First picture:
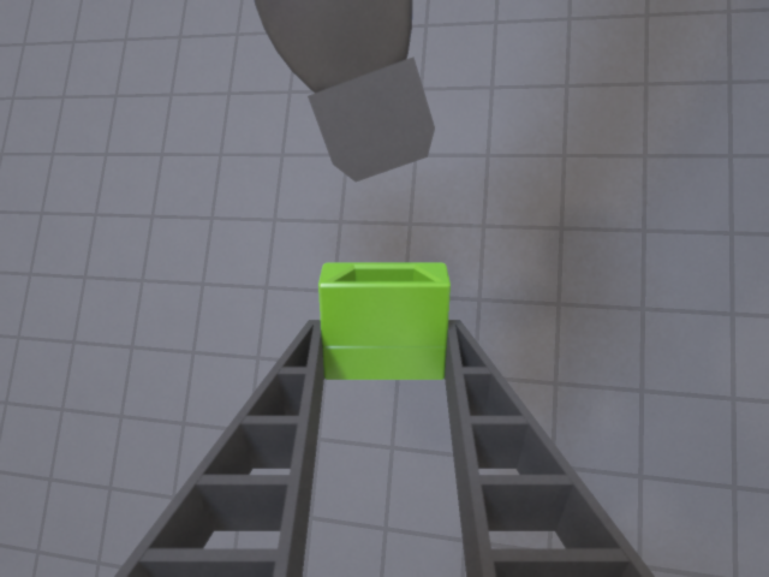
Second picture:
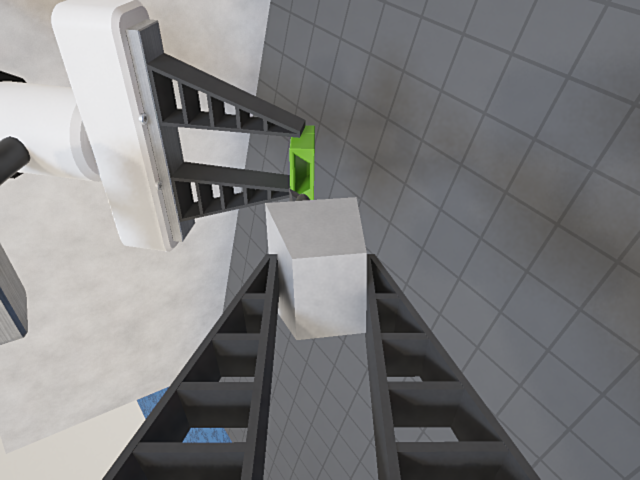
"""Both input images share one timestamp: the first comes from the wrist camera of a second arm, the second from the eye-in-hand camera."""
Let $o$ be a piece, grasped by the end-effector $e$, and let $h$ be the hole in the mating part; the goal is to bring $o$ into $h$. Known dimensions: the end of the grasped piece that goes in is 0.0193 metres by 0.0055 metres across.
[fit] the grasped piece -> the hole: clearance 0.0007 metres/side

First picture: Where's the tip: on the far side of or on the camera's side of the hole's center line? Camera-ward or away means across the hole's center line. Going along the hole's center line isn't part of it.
Camera's side
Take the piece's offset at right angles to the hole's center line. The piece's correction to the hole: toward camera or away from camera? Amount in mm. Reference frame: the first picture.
Away from camera, 1.7 mm.
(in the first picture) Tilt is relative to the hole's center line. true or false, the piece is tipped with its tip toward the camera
true
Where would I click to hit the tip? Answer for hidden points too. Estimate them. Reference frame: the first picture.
(391, 168)
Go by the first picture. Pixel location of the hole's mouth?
(384, 272)
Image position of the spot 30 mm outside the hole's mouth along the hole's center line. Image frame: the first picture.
(384, 124)
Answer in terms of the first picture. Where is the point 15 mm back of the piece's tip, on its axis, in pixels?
(363, 86)
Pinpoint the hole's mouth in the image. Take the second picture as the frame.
(302, 177)
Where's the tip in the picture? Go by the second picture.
(296, 208)
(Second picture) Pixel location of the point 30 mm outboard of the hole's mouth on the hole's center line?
(299, 217)
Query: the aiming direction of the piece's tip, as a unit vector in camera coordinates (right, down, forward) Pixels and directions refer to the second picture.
[-0.15, -0.33, 0.93]
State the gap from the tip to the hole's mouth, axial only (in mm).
22.5
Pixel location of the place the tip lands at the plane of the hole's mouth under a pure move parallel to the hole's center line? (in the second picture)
(298, 179)
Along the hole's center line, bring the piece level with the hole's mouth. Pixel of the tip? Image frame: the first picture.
(390, 276)
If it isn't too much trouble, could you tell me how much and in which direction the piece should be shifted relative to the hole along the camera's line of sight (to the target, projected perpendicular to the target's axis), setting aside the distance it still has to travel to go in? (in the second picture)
1.3 mm toward the camera
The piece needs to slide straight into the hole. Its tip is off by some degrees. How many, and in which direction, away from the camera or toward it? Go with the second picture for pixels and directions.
19.6 degrees, away from the camera.
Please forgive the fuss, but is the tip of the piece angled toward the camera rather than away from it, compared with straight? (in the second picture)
No
